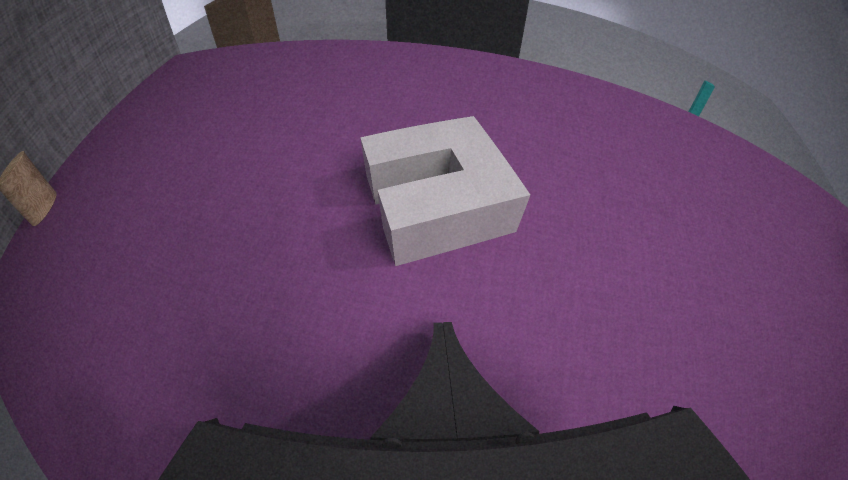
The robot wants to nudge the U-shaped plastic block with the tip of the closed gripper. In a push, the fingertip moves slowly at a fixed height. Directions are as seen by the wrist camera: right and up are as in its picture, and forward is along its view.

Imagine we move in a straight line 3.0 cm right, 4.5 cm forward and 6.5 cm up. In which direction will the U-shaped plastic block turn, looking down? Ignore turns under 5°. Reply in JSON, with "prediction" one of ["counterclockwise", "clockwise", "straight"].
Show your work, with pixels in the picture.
The push goes from (442, 332) to (488, 201).
In the picture, it goes mostly up.
The center of mass is at (442, 182). Projected to the push's height, it's at (442, 192).
The push's line passes right of the center of mass.
Pushing up, right of the center of mass, turns it counterclockwise.
Answer: {"prediction": "counterclockwise"}
